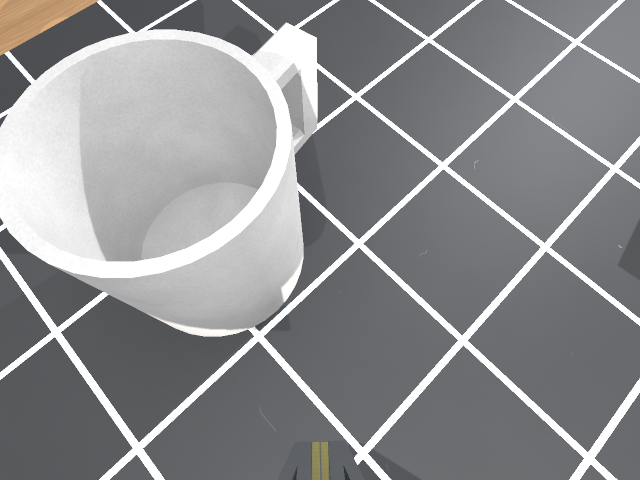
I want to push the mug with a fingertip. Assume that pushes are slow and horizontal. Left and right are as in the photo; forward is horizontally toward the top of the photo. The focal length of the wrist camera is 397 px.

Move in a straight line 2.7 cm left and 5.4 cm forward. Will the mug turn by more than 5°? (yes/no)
no

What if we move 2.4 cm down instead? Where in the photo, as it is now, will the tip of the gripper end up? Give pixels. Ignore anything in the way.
(319, 440)

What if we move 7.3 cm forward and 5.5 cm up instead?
(320, 79)

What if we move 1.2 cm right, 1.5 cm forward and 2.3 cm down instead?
(354, 389)
